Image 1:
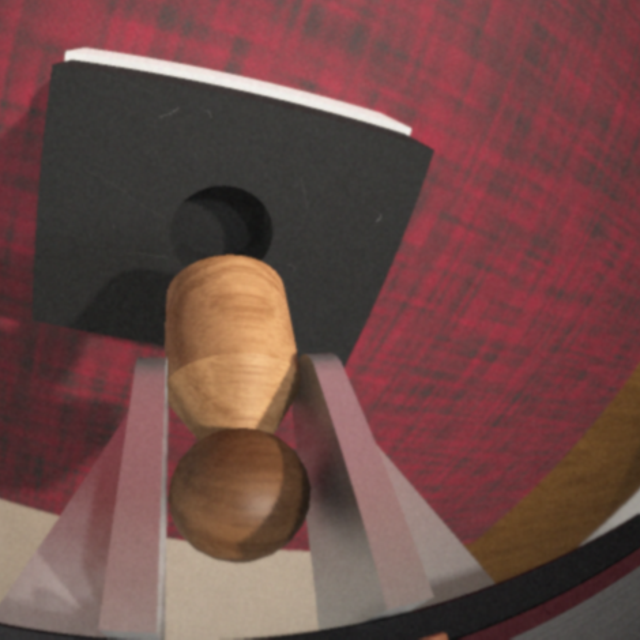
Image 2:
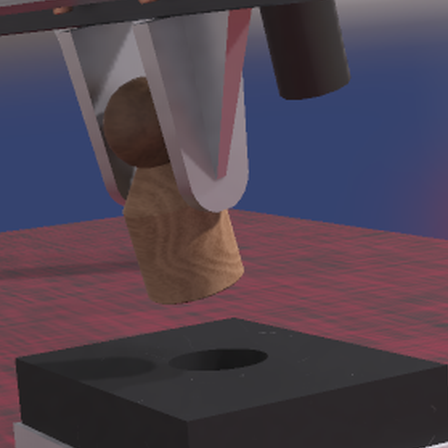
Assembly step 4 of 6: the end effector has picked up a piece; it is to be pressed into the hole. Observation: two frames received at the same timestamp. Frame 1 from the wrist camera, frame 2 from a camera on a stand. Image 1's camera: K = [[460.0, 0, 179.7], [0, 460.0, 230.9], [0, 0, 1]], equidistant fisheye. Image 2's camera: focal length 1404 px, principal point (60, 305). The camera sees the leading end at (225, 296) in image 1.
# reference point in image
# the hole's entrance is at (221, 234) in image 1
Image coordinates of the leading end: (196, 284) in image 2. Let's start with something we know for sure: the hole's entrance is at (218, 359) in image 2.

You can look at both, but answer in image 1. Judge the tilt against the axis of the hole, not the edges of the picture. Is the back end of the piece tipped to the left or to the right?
left

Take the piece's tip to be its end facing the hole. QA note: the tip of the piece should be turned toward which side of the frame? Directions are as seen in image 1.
Left

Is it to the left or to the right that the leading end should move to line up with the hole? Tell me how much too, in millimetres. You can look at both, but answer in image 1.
Right, 1.2 mm

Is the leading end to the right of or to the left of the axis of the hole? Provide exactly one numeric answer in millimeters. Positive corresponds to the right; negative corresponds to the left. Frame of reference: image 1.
-1.2

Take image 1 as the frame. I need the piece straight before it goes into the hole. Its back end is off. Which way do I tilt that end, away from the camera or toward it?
Toward the camera.

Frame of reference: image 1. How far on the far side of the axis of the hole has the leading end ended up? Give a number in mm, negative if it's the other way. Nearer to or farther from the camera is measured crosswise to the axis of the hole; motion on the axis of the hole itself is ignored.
5.1
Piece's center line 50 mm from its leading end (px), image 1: (241, 528)
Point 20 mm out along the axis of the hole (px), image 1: (227, 274)
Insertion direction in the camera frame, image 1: [0.01, -0.42, 0.91]
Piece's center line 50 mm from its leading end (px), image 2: (142, 100)
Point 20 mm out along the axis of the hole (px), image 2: (212, 284)
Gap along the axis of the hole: 20.9 mm
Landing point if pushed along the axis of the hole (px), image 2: (202, 363)
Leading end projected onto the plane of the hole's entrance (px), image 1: (219, 252)

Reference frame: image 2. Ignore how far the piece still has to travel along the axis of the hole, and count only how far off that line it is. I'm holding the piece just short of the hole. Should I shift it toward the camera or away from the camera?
I should shift it away from the camera.

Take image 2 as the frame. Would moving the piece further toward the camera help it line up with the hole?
No

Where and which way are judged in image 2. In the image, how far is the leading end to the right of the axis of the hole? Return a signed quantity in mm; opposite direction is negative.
-4.1

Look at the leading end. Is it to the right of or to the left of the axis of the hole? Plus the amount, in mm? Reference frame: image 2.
Left, 4.1 mm
